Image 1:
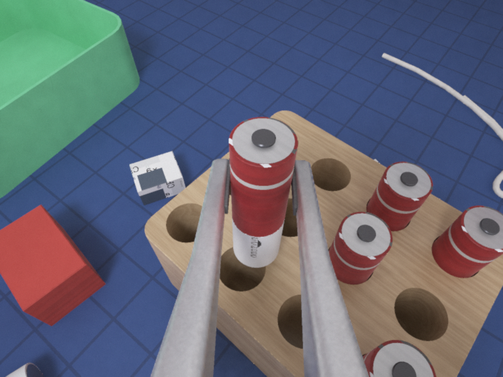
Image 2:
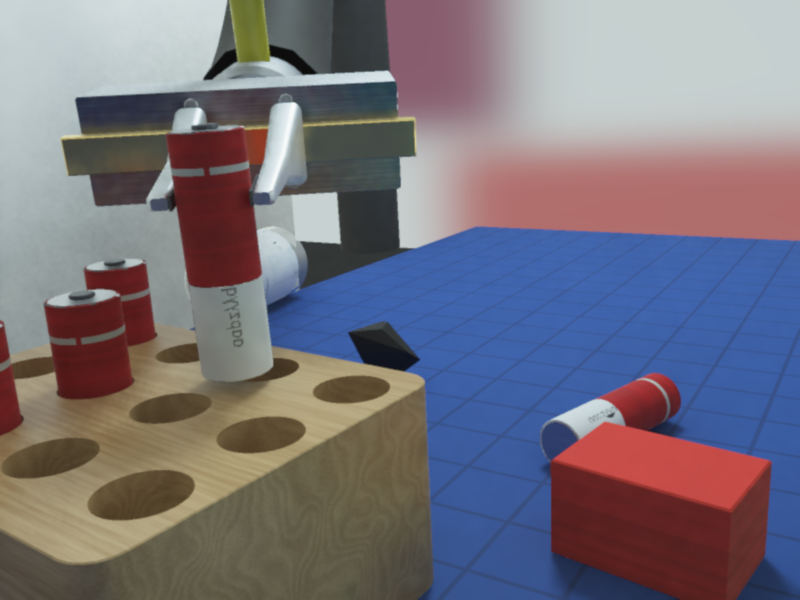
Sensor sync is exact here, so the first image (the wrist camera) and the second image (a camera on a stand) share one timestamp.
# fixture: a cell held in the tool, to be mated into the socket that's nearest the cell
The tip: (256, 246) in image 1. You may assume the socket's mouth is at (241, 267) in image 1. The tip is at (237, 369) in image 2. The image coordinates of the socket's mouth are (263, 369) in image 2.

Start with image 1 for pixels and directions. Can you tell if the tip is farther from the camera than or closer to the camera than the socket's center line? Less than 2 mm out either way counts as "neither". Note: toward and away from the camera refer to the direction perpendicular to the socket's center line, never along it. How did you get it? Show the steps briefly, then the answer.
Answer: Image 1: tip at (256, 246), socket at (241, 267)
Image 2: tip at (237, 369), socket at (263, 369)
Let g be the gap along the axis, d the offset away from image 1's camera, and s the offset to the right in image 1
s ≈ 6.8 mm
In image 1 it looks 8.9 mm out along the axis: 0.37 g + 0.93 d - 0.05 s = 8.9
In image 2 it looks 0.9 mm out along the axis: 0.95 g - 0.32 d + 0.03 s = 0.9
Solving: g = 3.6 mm, d = 8.5 mm
=> Farther
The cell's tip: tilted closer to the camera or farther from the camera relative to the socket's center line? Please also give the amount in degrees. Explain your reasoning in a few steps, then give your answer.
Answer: If it were straight, the cell would be seen about 25° from end-on
It's seen about 27° from end-on
Its top leans 27 - 25 = 2° farther from the camera, so its tip points closer to the camera
=> Closer, 2 deg
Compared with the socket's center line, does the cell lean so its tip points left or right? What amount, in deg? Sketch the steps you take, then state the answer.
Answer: Tip at (256, 246)
50 mm back along its center line: (260, 180)
If it were straight, that would be at (257, 184)
The difference has a component of 3.2 px right
At about 2.89 px/mm, that's 3.2 / 2.89 = 1.1 mm
Its top leans asin(1.1 / 50) = 1° that way, so its tip points left
=> Left, 1 deg
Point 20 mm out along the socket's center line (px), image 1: (240, 249)
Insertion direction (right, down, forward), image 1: [0.00, 0.56, 0.83]
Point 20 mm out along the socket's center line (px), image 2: (257, 306)
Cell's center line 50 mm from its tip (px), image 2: (215, 202)
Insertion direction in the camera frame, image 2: [0.05, 0.97, 0.25]
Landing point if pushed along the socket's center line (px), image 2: (239, 380)
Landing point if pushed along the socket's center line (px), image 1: (256, 249)
